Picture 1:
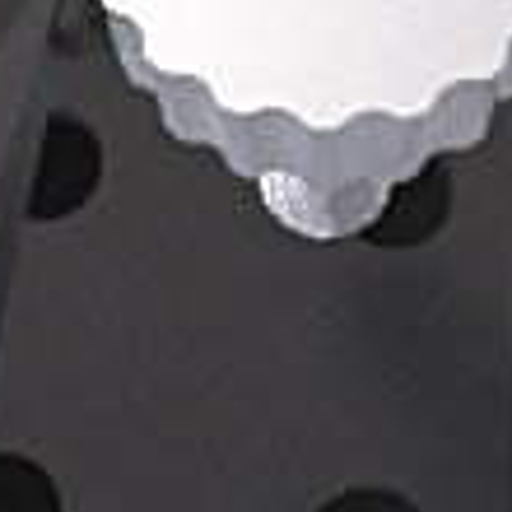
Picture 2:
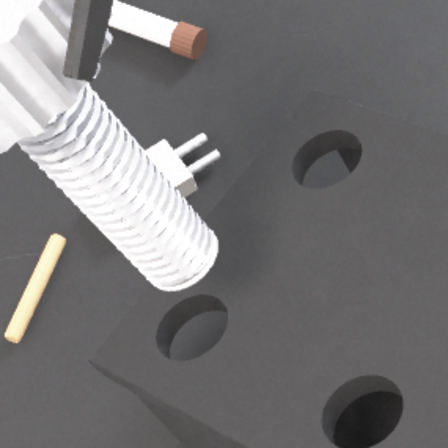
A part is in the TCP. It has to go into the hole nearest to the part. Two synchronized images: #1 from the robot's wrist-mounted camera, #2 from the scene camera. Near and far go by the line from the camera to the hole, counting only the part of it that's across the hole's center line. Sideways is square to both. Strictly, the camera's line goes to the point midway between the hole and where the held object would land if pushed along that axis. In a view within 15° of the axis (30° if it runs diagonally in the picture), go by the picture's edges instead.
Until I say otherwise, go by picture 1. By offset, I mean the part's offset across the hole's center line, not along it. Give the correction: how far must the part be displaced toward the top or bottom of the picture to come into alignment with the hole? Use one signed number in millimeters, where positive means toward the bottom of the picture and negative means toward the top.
-5.1 mm
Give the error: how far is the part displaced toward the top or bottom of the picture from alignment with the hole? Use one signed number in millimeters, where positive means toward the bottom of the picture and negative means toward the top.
+5.1 mm
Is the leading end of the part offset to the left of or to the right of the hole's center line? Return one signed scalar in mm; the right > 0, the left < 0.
-11.3
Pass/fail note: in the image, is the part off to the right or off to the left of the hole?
Off to the left
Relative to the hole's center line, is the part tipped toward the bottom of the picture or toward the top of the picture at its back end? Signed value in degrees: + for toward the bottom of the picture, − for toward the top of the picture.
-2.8
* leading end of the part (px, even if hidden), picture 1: (326, 177)
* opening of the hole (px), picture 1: (394, 190)
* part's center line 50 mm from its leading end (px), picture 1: (328, 52)
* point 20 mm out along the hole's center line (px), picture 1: (398, 159)
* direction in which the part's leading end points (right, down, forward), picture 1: [0.01, 0.48, 0.88]
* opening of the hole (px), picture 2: (191, 327)
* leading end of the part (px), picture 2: (183, 259)
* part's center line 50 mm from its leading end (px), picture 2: (68, 131)
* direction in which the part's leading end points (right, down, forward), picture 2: [0.34, 0.50, 0.80]
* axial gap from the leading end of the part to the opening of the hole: 28.7 mm
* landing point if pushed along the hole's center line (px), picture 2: (234, 323)
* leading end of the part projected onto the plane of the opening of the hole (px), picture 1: (328, 220)
